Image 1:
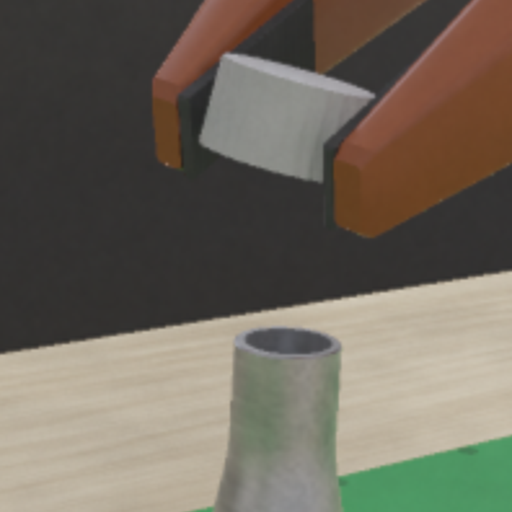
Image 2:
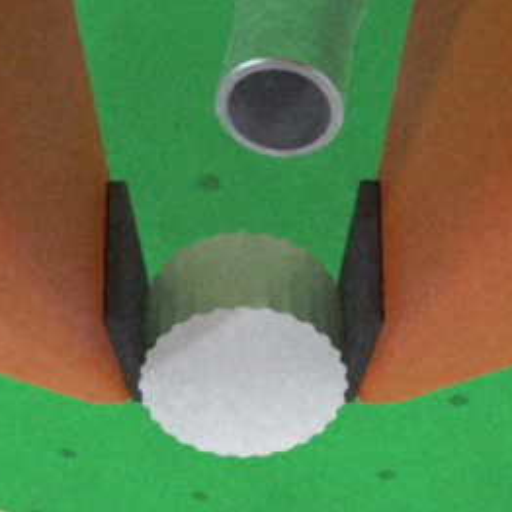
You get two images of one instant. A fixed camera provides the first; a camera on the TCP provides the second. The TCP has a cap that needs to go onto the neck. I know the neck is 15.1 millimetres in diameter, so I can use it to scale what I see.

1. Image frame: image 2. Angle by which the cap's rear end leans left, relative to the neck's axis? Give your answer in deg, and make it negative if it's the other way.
-7
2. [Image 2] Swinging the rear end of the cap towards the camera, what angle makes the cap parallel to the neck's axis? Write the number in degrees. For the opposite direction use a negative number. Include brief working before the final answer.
Leading end at (243, 309)
10 mm back along its center line: (243, 373)
If it were straight, that would be at (229, 383)
The difference has a component of 10.7 px closer to the camera
At about 5.71 px/mm, that's 10.7 / 5.71 = 1.9 mm
Its rear end leans asin(1.9 / 10) = 11° that way, so its leading end points farther from the camera
Final answer: -11
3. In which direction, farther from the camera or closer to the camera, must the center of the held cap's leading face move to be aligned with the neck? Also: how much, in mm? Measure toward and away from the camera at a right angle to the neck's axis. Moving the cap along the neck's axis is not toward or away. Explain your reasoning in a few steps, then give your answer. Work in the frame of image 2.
Image 2: leading end at (243, 309), neck at (278, 110)
Image 1: leading end at (276, 161), neck at (288, 341)
Let g be the gap along the axis, d the offset away from image 2's camera, and s the offset to the right in image 2
s ≈ 0.2 mm
In image 2 it looks 21.4 mm out along the axis: 0.67 g + 0.74 d = 21.4
In image 1 it looks 23.9 mm out along the axis: 0.96 g - 0.23 d - 0.17 s = 23.9
Solving: g = 26.2 mm, d = 5.2 mm
Final answer: 5.2 mm closer
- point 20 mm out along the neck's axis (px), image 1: (296, 201)
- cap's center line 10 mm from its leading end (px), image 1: (296, 89)
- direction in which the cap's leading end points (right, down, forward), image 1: [-0.27, 0.95, 0.15]
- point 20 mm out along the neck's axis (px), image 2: (255, 235)
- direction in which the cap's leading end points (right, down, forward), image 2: [0.01, -0.69, 0.72]
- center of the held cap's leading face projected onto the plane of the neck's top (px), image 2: (274, 143)
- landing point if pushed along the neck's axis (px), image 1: (266, 349)
